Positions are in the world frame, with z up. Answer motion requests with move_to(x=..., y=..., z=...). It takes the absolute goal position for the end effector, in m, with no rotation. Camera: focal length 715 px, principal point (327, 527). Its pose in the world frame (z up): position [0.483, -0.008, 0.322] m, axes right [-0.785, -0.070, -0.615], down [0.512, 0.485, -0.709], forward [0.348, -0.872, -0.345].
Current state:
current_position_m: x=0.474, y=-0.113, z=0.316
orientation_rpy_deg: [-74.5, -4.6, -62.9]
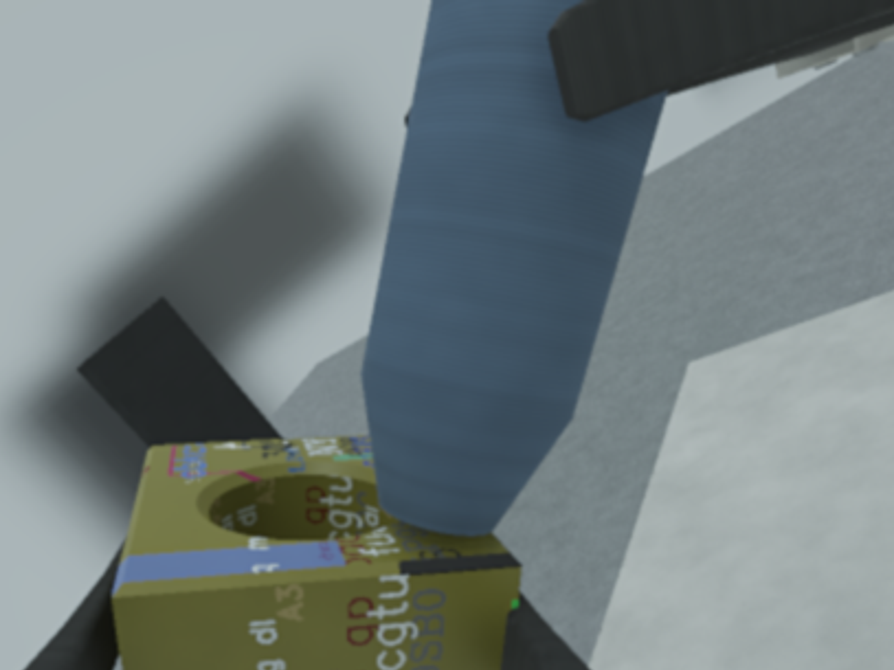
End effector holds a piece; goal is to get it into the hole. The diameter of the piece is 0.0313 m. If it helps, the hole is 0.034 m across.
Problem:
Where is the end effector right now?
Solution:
x=0.474, y=-0.113, z=0.316

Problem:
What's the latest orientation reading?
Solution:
[-74.5, -4.6, -62.9]
